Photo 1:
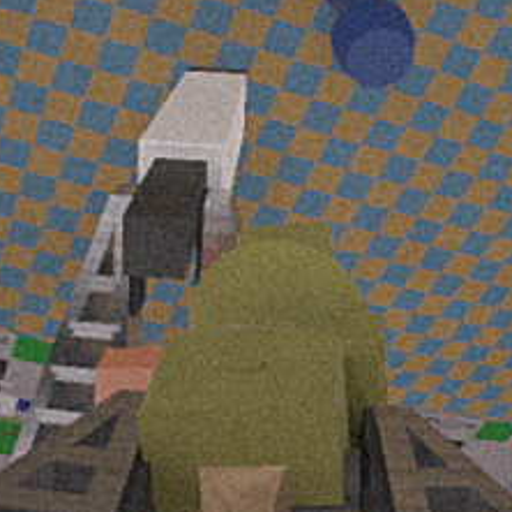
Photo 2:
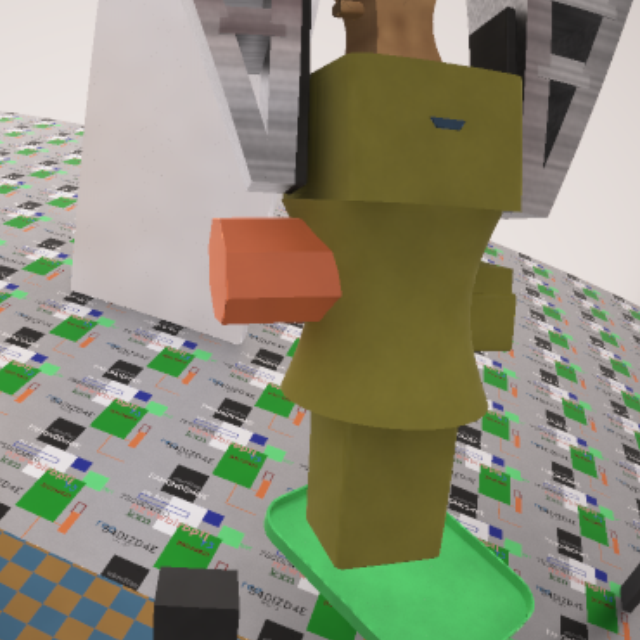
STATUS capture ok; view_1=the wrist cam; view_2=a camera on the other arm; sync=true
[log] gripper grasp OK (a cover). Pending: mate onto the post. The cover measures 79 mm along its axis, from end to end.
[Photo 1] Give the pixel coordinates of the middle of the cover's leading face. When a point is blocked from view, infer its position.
(290, 265)
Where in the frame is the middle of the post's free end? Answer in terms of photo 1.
(154, 248)
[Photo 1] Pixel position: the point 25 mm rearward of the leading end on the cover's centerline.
(278, 337)
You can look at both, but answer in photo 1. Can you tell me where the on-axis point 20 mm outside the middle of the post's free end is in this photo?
(136, 290)
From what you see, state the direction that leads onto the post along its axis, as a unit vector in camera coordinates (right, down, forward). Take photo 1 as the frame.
[0.04, -0.20, 0.98]
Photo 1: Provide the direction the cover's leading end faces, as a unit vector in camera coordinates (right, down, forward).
[0.10, -0.28, 0.95]
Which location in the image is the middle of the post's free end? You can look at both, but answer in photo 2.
(197, 586)
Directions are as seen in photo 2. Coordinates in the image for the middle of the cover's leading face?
(370, 537)
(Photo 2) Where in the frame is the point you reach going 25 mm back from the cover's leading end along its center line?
(384, 378)
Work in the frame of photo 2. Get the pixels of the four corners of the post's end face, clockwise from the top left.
(160, 566), (237, 570), (239, 609), (153, 605)
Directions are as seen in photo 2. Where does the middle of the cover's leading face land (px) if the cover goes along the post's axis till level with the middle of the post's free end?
(362, 587)
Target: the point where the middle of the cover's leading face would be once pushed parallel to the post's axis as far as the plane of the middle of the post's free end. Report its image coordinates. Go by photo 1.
(290, 248)
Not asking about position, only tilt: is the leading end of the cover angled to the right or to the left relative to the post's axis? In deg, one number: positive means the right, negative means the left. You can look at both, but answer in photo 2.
+3
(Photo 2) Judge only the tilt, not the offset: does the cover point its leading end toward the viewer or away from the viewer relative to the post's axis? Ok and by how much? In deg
5° away
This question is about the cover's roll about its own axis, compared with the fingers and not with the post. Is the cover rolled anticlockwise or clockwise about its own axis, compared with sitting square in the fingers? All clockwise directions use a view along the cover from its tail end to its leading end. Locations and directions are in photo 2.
Anticlockwise
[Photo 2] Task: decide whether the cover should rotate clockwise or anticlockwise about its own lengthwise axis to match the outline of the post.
Clockwise
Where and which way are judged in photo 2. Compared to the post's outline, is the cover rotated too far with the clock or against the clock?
against
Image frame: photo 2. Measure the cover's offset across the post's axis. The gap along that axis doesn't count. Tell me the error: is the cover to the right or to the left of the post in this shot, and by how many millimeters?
To the right, 25.5 millimeters
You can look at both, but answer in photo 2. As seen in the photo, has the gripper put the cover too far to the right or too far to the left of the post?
It has put it too far to the right.
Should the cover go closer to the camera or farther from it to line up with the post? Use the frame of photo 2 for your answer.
Closer
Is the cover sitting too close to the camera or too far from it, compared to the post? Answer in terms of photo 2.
Too far
